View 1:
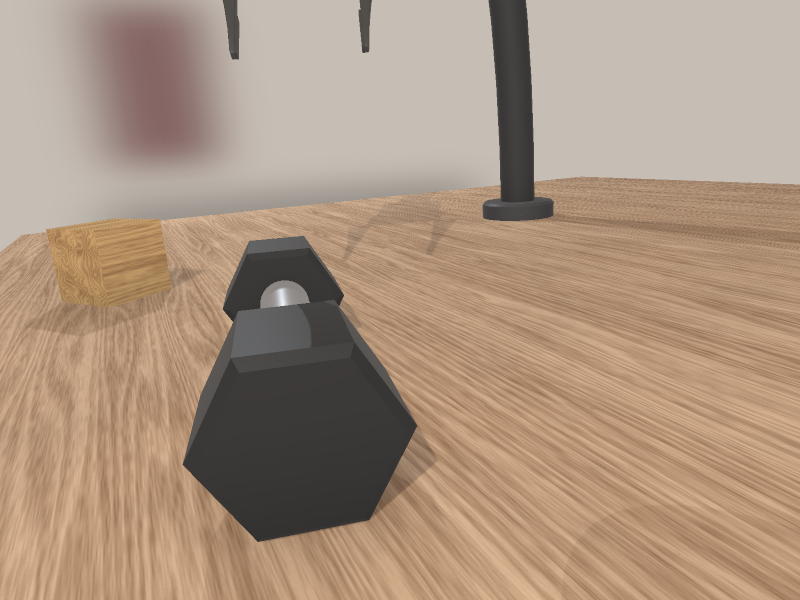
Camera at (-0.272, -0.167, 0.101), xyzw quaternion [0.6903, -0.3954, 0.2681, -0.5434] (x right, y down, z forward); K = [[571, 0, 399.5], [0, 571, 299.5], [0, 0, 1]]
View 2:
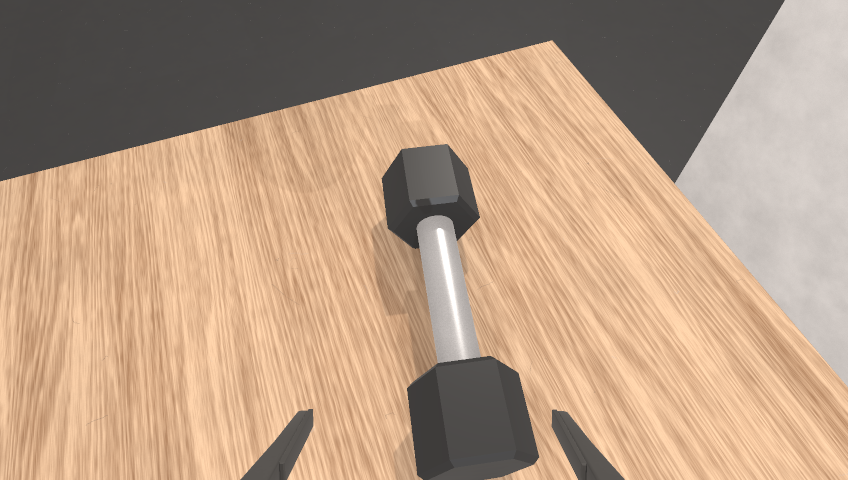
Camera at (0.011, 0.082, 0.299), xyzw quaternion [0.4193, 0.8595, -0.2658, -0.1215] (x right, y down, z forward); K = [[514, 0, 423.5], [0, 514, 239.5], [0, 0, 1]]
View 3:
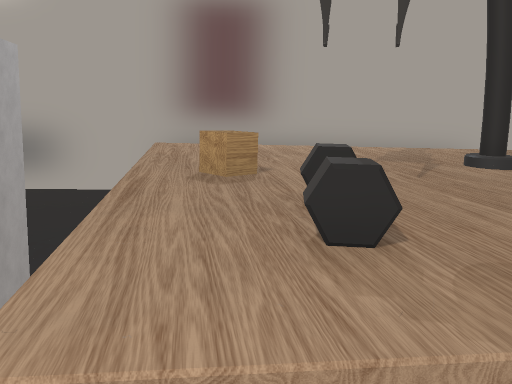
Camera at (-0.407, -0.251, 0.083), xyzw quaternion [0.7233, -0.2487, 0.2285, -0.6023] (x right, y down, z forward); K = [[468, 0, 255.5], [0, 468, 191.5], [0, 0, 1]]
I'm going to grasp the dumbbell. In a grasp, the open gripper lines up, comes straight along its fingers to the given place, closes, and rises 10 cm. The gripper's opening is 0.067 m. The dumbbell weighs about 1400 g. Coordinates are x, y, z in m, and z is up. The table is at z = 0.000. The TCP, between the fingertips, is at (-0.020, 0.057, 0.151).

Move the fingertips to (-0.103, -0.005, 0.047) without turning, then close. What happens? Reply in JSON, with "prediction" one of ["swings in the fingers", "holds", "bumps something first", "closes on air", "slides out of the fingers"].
{"prediction": "closes on air"}

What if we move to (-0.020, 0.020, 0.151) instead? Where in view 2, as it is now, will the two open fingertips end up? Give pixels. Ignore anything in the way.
(226, 340) and (444, 340)

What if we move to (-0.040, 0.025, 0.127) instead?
(301, 335) and (488, 335)
